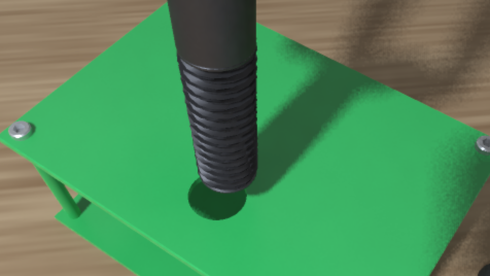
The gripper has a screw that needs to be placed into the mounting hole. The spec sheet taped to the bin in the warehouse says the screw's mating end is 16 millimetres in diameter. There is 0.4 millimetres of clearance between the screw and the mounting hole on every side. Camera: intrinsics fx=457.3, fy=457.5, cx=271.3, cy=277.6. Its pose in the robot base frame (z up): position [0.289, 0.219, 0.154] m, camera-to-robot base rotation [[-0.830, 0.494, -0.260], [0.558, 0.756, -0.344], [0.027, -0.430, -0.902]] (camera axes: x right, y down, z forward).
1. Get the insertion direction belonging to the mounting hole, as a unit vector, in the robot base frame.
[0.00, 0.00, -1.00]
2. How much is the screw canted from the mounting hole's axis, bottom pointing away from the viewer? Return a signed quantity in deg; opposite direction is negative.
-1
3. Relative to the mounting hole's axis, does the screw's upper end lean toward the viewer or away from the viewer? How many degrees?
away, 1 degree
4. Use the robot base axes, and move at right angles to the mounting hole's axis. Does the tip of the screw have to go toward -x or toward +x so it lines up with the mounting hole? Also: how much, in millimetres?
+x, 3.0 mm
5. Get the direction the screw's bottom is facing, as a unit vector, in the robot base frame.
[0.01, 0.02, -1.00]
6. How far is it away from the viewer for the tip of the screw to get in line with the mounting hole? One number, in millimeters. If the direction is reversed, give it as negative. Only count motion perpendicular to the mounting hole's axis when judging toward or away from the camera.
0.6
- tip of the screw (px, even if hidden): [228, 171]
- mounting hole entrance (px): [217, 195]
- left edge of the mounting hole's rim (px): [187, 198]
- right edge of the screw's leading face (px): [255, 168]
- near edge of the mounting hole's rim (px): [220, 220]
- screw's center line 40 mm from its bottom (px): [214, 28]
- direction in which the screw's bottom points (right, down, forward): [-0.02, 0.45, 0.89]
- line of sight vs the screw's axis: 40 degrees
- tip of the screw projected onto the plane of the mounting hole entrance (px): [230, 195]
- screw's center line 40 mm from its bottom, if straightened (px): [215, 32]
